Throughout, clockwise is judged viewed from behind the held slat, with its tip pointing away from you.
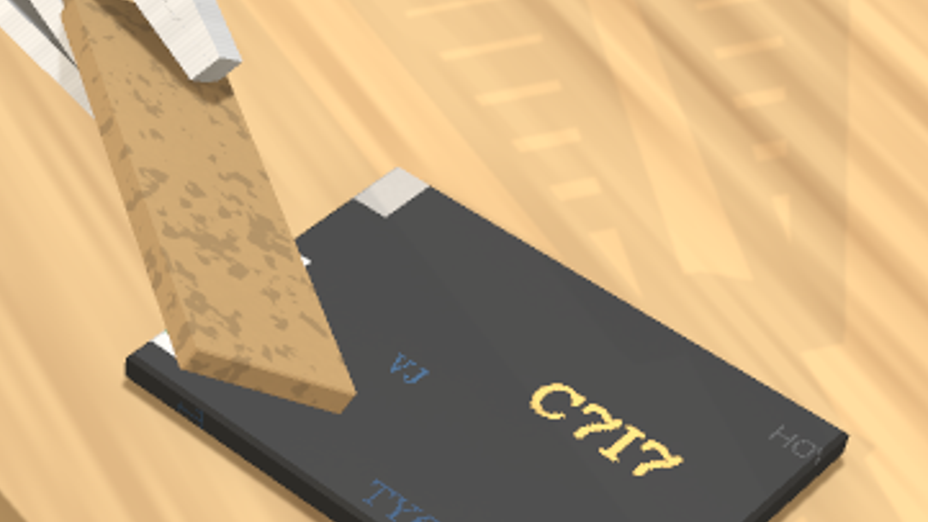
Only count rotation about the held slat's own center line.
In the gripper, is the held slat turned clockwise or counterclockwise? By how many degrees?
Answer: clockwise, 19.8 deg
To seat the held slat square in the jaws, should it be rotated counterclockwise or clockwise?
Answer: counterclockwise
